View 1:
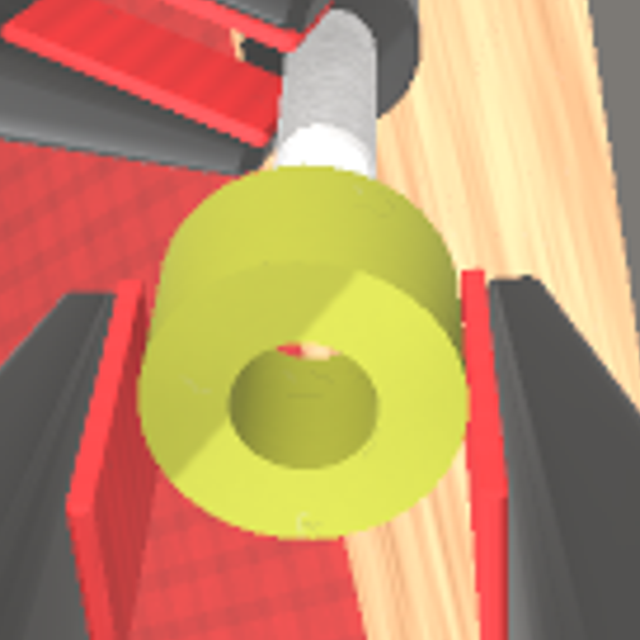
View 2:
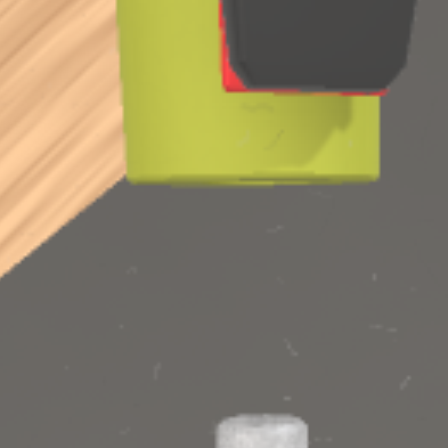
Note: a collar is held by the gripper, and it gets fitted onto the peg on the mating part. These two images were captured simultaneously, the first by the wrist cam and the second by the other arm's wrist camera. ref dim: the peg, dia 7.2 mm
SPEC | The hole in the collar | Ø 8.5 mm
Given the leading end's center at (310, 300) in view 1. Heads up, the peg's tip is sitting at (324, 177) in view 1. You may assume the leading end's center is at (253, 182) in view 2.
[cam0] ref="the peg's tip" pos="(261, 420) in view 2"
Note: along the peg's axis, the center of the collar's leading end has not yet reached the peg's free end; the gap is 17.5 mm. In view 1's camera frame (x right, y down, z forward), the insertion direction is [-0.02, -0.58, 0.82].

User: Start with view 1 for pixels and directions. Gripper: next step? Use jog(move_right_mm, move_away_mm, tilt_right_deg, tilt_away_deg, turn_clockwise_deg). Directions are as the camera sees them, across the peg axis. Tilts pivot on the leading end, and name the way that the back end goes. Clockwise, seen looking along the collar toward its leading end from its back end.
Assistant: jog(0.5, 0.2, 0, 0, 0)
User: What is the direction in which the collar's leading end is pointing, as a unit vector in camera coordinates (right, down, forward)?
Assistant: [-0.02, -0.58, 0.82]
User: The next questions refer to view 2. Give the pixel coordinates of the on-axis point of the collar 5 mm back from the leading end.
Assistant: (251, 108)
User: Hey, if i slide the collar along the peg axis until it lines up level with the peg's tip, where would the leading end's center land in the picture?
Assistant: (260, 421)
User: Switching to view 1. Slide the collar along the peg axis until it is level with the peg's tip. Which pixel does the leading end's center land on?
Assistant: (317, 174)
